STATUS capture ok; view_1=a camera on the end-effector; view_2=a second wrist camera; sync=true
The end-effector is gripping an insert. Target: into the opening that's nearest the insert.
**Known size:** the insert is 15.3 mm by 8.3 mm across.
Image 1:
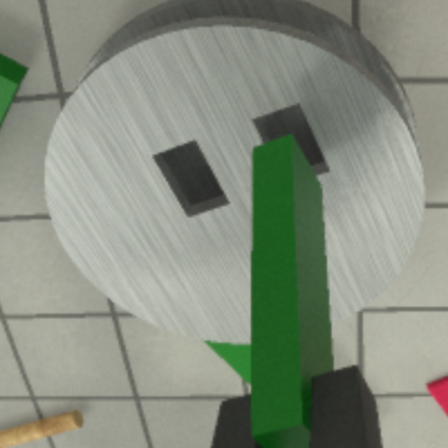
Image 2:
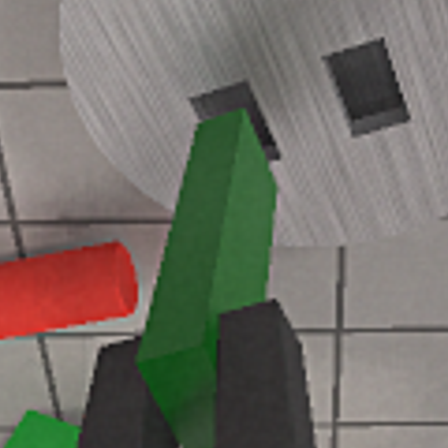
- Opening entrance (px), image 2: x=236, y=129
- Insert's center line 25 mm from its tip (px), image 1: x=290, y=261
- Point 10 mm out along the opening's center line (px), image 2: x=235, y=165
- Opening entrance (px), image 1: x=291, y=145

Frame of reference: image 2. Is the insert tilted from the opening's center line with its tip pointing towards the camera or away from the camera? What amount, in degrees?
11° away
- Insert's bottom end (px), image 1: x=287, y=166
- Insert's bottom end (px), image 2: x=238, y=155
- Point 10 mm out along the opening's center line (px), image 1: x=289, y=171
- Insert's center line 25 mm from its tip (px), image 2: x=224, y=233
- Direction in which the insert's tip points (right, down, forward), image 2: [0.06, -0.54, 0.84]
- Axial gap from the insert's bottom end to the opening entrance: 7.6 mm

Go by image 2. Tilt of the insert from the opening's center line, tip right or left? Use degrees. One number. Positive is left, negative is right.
-4

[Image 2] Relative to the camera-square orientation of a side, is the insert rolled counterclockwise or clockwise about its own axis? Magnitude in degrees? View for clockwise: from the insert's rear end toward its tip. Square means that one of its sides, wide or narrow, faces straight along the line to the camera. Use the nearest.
31° counterclockwise
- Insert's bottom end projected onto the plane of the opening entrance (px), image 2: x=238, y=127
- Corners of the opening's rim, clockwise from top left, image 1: x=251, y=119, x=299, y=103, x=330, y=171, x=284, y=186
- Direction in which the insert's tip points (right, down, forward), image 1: [-0.06, -0.81, 0.58]
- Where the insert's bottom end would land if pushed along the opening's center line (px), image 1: x=289, y=147

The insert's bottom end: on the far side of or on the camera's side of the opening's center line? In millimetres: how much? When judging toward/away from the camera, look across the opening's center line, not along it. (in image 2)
0.4 mm to the camera's side
